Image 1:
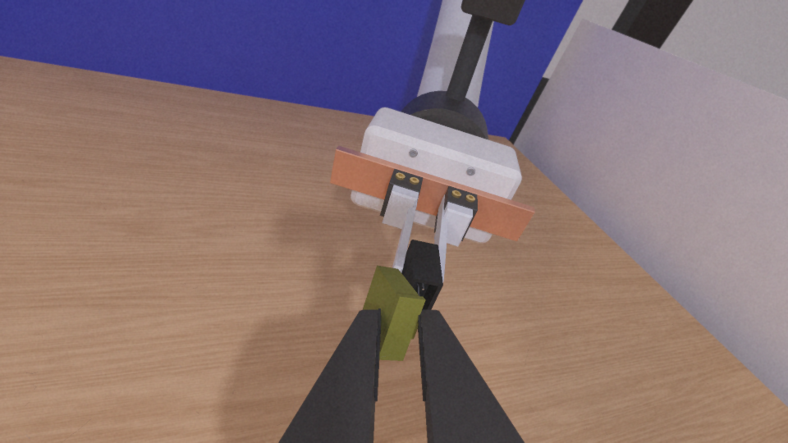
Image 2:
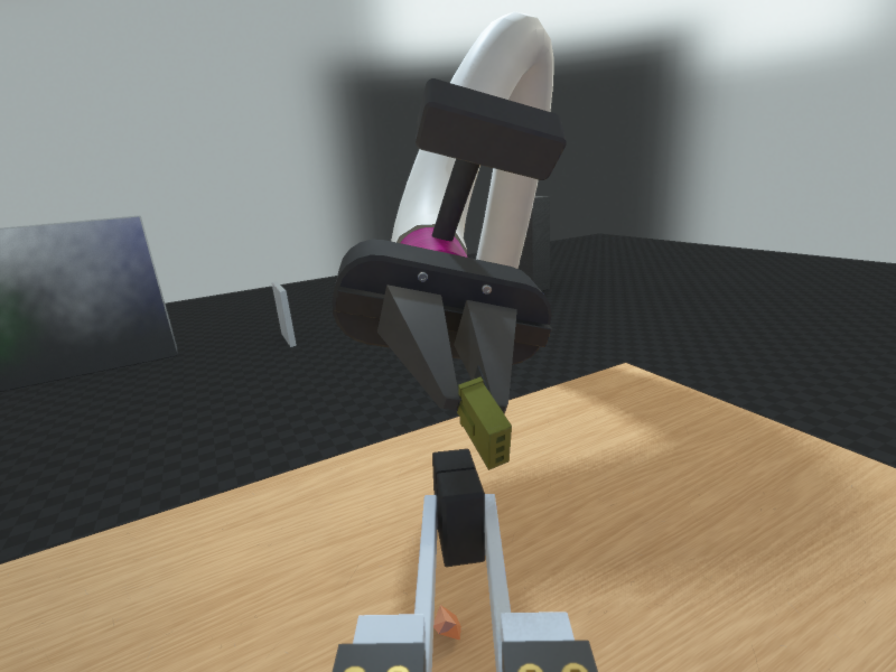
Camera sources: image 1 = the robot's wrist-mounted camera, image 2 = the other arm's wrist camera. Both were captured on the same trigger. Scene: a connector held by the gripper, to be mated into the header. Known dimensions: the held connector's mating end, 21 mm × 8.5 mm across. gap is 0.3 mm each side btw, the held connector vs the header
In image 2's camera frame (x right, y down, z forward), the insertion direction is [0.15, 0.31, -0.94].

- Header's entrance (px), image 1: (418, 302)
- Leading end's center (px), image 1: (378, 292)
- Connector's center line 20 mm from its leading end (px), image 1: (397, 322)
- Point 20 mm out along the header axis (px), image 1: (421, 345)
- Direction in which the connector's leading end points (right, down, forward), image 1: [-0.33, -0.33, 0.88]
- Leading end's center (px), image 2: (500, 449)
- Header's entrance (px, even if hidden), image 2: (451, 482)
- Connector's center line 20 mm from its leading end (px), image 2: (474, 408)
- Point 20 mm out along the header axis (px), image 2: (443, 450)
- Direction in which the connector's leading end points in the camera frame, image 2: [0.40, 0.60, -0.69]
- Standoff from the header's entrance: 5.4 mm
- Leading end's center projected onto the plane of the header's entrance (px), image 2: (504, 458)
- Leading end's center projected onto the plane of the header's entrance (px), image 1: (379, 281)
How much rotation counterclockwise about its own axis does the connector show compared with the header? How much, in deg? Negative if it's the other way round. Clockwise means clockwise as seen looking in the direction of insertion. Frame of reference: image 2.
-7.3
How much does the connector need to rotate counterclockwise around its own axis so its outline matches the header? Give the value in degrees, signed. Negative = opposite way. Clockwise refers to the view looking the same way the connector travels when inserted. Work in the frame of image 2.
+7.3
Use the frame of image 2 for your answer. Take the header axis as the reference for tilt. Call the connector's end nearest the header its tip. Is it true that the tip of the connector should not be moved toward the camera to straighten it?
No
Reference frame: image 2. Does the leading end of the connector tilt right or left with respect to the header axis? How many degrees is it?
Right, 8.8 deg
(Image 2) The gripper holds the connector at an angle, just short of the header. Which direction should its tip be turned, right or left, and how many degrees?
Left, 8.8 degrees
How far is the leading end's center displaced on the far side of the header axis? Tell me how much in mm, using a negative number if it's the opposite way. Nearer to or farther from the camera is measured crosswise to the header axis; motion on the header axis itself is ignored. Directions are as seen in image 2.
-2.0
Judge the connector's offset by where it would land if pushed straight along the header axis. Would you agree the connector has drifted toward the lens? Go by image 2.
Yes
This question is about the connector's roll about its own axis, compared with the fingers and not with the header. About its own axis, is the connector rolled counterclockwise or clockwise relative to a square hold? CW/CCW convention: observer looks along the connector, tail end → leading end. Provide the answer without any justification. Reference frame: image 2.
Clockwise
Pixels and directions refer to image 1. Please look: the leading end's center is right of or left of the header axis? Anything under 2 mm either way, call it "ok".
Left
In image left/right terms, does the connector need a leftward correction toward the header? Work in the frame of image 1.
No
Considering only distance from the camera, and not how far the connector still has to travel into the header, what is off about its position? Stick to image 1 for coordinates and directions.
It is too close to the camera
